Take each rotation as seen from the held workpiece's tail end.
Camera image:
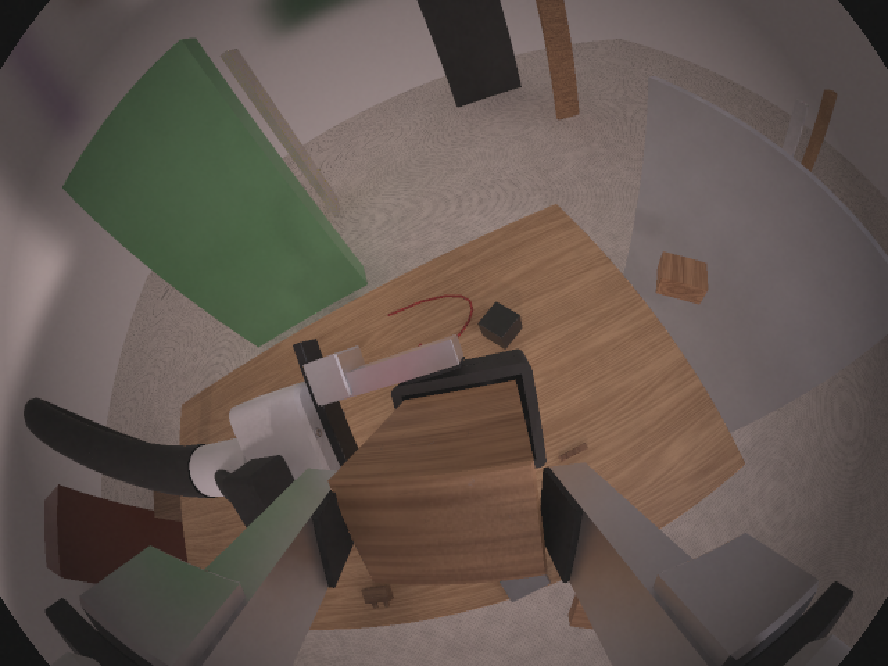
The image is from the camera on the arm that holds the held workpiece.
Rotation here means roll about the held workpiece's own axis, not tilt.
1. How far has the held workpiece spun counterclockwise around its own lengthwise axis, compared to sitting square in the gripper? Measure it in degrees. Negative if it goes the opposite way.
12

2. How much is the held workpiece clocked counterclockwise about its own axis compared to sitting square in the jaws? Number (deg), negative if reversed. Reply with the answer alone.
12
